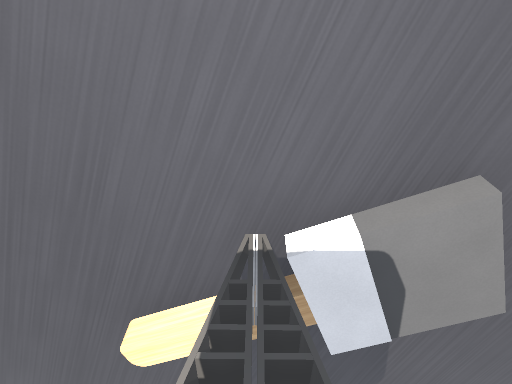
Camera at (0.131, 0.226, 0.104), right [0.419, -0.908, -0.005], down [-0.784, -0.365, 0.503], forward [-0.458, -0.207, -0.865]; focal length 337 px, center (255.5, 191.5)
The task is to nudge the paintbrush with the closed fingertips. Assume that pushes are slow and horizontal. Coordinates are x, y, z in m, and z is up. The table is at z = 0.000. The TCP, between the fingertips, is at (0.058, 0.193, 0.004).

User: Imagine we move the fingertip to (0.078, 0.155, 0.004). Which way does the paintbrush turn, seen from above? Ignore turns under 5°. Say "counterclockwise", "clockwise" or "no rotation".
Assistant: clockwise

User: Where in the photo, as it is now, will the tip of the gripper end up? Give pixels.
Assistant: (369, 237)

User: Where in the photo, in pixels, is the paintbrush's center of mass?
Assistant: (332, 291)

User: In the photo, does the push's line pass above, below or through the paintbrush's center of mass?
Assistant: Above it

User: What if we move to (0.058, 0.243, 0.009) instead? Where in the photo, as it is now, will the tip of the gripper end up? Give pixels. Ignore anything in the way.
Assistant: (117, 201)

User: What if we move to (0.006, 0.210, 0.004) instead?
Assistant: (169, 315)

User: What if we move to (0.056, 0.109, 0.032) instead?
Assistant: (463, 373)
